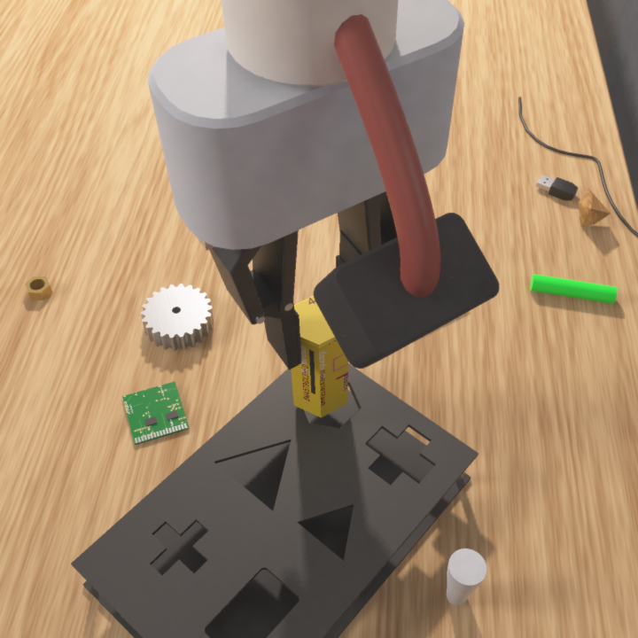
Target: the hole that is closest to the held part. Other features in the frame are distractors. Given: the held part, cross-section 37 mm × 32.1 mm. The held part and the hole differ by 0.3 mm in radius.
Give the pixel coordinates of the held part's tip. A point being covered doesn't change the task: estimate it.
(320,392)
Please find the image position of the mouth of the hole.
(329,402)
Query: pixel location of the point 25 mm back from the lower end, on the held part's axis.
(319,368)
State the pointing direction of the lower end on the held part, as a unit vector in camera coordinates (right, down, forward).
[0.02, 0.62, 0.78]
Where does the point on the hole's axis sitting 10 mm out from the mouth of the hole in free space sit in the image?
(329,393)
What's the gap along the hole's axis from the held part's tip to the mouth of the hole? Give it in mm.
9.4 mm
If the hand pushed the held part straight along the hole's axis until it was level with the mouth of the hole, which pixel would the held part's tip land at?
(320,401)
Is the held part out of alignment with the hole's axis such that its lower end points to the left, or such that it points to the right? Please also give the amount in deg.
right, 1.4°
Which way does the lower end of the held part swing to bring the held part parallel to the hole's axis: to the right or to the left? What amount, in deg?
left, 1.4°
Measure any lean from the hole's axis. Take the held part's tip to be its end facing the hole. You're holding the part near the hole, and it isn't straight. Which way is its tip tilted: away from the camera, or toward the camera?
away
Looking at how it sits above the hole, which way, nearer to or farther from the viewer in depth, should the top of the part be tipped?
Away from the viewer
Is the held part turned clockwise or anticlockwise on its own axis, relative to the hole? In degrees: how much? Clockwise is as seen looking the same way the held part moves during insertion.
clockwise, 17.6°
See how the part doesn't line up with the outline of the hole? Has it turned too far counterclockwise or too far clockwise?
clockwise
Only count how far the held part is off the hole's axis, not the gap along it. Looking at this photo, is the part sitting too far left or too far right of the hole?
It's sitting too far left.
